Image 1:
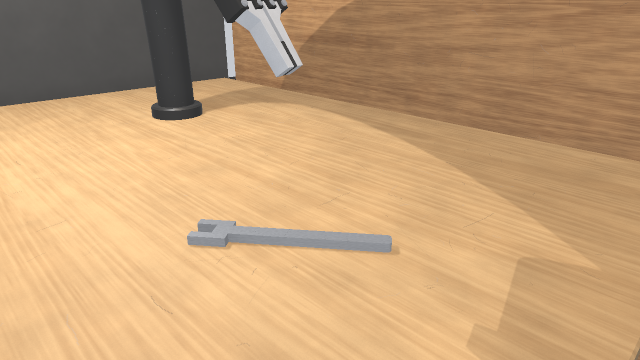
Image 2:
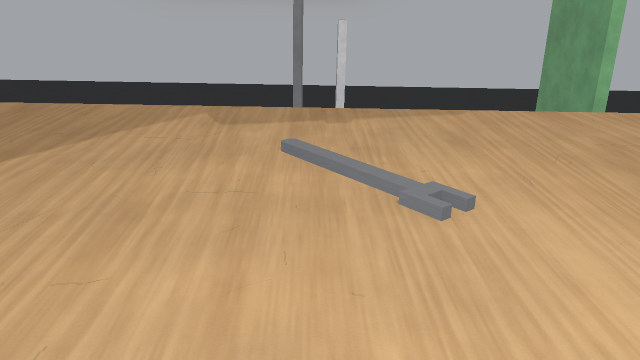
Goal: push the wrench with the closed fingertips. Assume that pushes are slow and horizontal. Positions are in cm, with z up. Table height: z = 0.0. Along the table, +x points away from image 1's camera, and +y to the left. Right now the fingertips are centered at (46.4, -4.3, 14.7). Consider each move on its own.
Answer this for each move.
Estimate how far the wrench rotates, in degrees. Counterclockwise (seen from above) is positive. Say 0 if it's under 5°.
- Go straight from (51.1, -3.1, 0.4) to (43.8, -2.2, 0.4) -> 31
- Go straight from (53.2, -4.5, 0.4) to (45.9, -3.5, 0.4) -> -21
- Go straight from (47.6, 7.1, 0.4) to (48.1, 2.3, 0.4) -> 0
